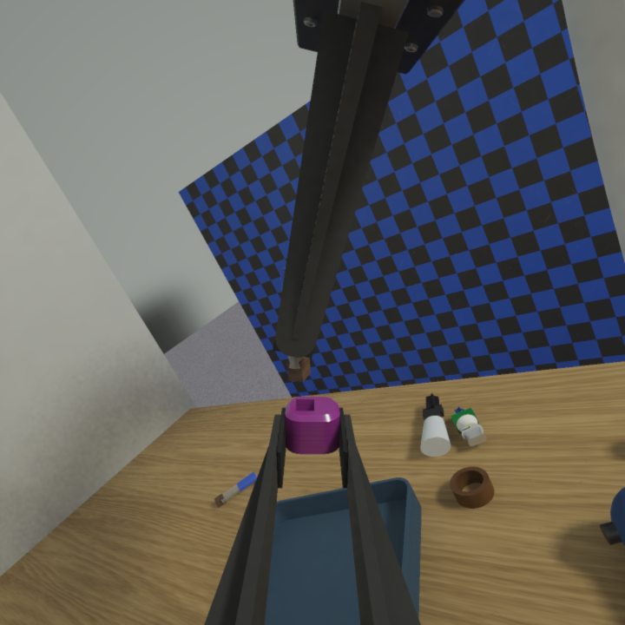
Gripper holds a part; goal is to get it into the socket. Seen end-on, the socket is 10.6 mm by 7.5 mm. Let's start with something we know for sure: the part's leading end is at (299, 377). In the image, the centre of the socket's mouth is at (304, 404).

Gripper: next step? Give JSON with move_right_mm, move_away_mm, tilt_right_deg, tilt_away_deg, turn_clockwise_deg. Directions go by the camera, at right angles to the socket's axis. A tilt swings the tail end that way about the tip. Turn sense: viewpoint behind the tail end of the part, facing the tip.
{"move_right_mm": 2.0, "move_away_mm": -13.2, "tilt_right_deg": 4, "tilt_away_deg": 0, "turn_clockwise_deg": -19}

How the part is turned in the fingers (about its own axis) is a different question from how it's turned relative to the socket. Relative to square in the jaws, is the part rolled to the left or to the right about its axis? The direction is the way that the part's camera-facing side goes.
Left

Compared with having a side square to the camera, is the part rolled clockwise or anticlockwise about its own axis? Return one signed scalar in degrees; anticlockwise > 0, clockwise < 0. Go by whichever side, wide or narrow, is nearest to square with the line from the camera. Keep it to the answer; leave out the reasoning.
-23

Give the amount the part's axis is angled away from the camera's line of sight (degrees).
68°

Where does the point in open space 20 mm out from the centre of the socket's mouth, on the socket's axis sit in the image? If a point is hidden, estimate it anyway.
(304, 358)

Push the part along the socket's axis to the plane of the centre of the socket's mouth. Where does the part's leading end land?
(300, 391)

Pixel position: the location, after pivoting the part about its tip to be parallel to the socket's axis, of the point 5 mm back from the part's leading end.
(299, 366)

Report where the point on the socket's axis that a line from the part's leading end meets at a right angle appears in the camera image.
(304, 390)

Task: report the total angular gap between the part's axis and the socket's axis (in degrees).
4°
